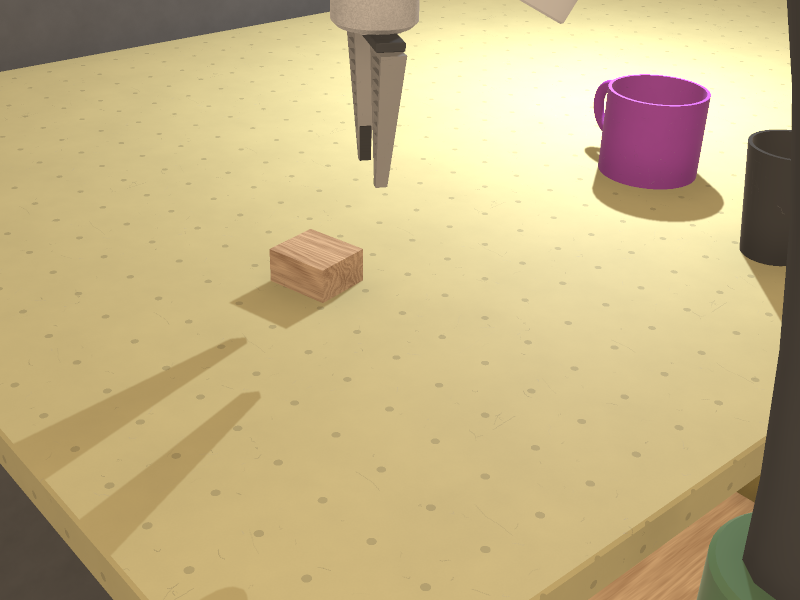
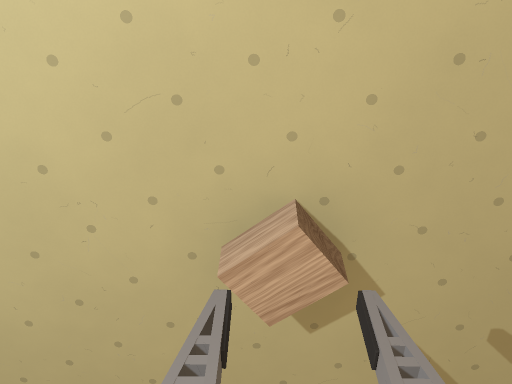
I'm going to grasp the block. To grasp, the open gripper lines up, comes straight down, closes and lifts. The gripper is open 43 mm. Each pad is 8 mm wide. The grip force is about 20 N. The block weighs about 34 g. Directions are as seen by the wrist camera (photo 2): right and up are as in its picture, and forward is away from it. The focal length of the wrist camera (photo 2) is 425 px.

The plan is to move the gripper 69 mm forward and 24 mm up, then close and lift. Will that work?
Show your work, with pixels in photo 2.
Open fingertips: [238, 217] and [323, 217]
Their height above the table: 10 mm
Way in: clear.
The fingers overlap it by 16 mm from their tips.
They meet a corner or a slope.
That's too steep for friction to hold.
Answer: No
